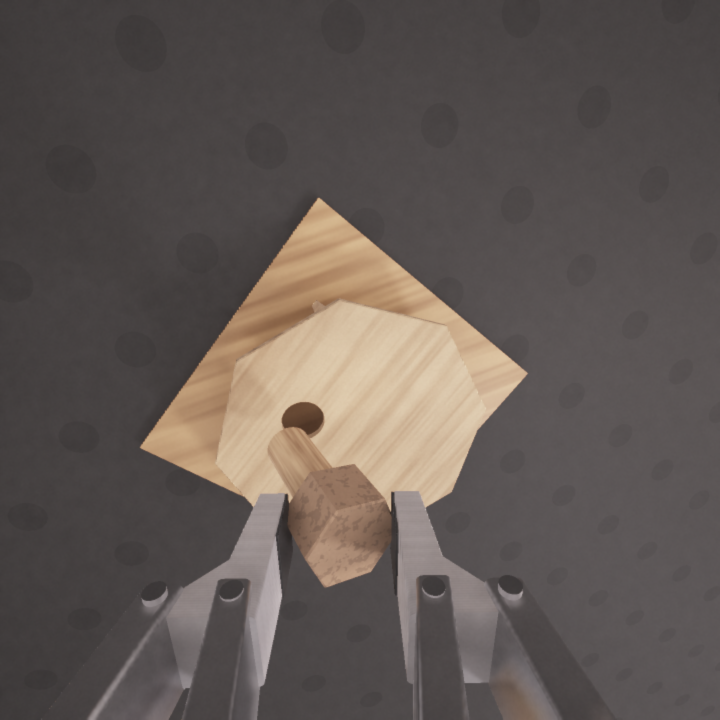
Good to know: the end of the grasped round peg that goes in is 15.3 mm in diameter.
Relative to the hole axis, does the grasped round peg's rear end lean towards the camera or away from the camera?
Away
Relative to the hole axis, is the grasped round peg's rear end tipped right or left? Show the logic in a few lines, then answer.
Tip at (286, 443)
50 mm back along its center line: (351, 538)
If it were straight, that would be at (293, 550)
The difference has a component of 59.8 px right
At about 3.91 px/mm, that's 59.8 / 3.91 = 15.3 mm
Its rear end leans asin(15.3 / 50) = 18° that way, so its tip points left
So: Right
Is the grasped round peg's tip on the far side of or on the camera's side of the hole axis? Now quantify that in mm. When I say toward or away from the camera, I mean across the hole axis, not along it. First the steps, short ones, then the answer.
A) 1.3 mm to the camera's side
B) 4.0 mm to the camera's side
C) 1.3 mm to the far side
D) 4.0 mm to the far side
Tip at (286, 443), hole at (303, 421)
Gap along the axis ≈ 12.2 mm
Pushed straight in, it lands at (285, 426)
Its miss has a component of 3.0 px away from the camera
Scale that way ≈ 2.26 px/mm
Offset = 3.0 / 2.26 = 1.3 mm
So: C
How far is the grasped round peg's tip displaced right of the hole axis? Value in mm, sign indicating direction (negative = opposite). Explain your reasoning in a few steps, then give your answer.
Tip at (286, 443), hole at (303, 421)
Gap along the axis ≈ 12.2 mm
Pushed straight in, it lands at (285, 426)
Its miss has a component of 18.5 px left
Scale that way ≈ 2.61 px/mm
Offset = 18.5 / 2.61 = 7.1 mm
So: -7.1
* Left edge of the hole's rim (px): (281, 423)
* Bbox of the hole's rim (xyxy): [281, 401, 324, 439]
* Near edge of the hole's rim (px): (301, 401)
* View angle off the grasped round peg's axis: 38°
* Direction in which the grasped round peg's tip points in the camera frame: [-0.49, -0.35, 0.80]
